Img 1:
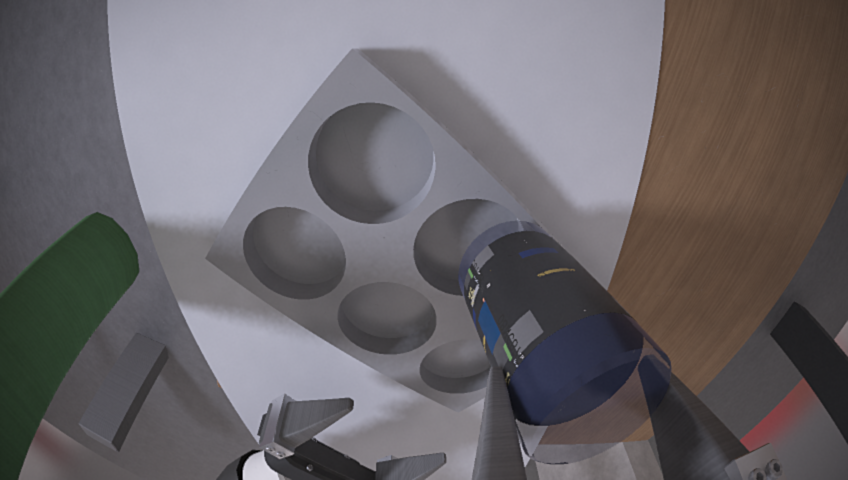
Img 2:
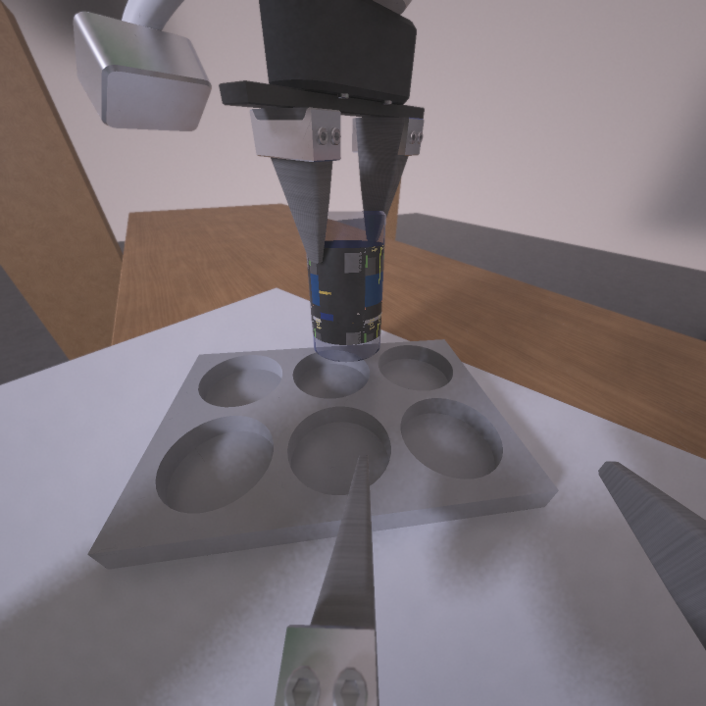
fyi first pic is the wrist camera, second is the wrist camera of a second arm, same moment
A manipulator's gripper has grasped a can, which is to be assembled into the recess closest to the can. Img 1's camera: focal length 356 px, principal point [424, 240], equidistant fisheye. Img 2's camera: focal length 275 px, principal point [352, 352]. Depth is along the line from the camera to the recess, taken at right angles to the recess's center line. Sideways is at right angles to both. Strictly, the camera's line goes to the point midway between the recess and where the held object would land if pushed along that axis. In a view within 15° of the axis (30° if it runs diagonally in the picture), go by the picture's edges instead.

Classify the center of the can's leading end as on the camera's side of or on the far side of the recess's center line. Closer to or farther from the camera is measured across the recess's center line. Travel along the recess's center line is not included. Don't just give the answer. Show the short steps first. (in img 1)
Img 1: leading end at [508, 268], recess at [470, 251]
Img 2: leading end at [347, 347], recess at [331, 371]
Let g be the gap along the axis, d the offset away from img 1's camera, and s the offset to the right in img 1
s ≈ 15.6 mm
In img 1 it looks 12.7 mm out along the axis: 0.55 g + 0.84 d - 0.07 s = 12.7
In img 2 it looks 18.4 mm out along the axis: 0.78 g - 0.25 d + 0.58 s = 18.4
Solving: g = 14.3 mm, d = 7.1 mm
So: far side
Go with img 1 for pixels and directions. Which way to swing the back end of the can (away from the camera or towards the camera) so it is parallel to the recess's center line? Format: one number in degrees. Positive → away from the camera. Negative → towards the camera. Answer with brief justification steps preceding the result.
If it were straight, the can would be seen about 38° from end-on
It's seen about 35° from end-on
Its back end leans 38 - 35 = 3° towards the camera, so its leading end points away from the camera
So: 3
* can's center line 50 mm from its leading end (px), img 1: [549, 330]
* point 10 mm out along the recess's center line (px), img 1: [473, 262]
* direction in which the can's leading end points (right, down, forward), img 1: [-0.12, -0.41, 0.91]
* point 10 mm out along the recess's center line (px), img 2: [331, 361]
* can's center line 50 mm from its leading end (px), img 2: [346, 283]
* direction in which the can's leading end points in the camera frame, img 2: [0.00, 0.89, 0.46]
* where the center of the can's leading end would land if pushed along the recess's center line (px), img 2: [347, 361]
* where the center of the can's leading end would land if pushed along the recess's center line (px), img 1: [502, 252]
